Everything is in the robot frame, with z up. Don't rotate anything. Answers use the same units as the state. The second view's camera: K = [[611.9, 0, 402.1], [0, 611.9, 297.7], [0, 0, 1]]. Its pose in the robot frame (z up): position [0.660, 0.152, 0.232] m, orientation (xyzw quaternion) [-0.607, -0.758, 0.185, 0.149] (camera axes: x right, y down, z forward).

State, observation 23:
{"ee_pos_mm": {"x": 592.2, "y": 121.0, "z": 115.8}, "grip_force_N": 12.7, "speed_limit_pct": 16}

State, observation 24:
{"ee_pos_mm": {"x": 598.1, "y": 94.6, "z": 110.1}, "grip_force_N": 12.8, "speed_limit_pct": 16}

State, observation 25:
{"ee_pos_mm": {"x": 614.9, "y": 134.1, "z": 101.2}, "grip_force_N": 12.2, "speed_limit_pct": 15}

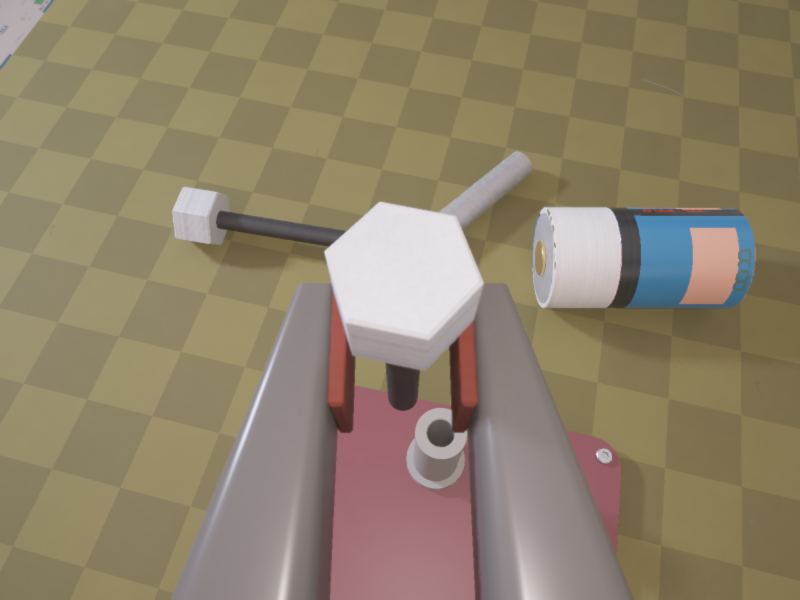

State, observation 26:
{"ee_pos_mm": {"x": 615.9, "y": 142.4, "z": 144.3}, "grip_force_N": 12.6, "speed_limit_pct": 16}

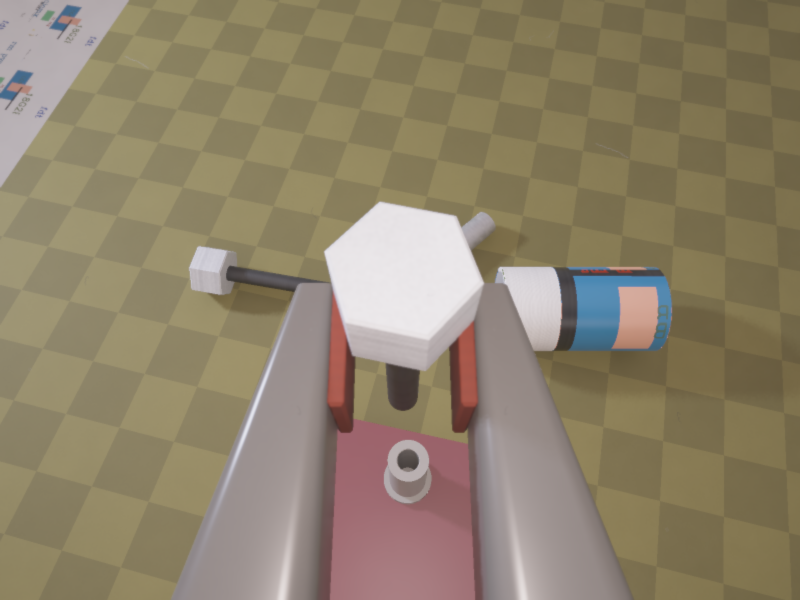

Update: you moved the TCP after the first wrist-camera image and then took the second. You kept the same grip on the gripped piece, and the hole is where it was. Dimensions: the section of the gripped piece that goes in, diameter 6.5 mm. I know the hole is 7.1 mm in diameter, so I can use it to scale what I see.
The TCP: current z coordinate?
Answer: 144.3

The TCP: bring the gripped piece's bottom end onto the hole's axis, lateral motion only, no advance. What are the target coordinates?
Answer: {"x": 613.7, "y": 143.7, "z": 144.3}

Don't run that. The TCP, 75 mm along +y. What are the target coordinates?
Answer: {"x": 615.9, "y": 217.4, "z": 144.3}

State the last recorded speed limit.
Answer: 16%
